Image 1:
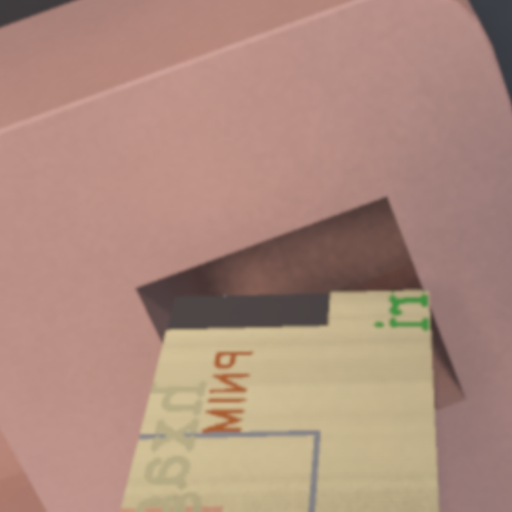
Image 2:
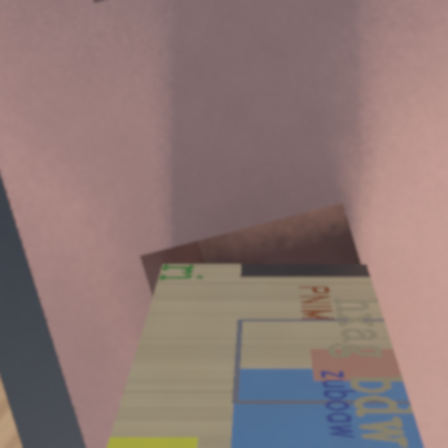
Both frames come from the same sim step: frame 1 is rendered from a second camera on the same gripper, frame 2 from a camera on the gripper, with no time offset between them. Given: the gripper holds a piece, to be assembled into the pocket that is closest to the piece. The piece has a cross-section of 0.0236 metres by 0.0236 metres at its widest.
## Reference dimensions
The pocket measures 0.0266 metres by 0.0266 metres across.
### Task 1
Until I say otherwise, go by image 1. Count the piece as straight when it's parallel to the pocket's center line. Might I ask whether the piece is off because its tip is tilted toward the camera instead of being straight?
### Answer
Yes

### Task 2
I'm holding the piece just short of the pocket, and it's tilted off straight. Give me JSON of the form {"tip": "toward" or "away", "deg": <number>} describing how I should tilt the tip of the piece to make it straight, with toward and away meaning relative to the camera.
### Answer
{"tip": "away", "deg": 1.5}

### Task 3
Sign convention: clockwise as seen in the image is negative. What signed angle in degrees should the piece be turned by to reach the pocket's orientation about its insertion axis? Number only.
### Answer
16.7

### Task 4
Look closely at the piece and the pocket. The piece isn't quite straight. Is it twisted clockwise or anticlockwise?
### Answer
clockwise

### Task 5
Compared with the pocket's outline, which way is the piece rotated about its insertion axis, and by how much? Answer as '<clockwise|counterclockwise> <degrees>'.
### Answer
clockwise 16.7

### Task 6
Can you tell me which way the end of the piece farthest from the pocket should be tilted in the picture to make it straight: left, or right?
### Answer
Right
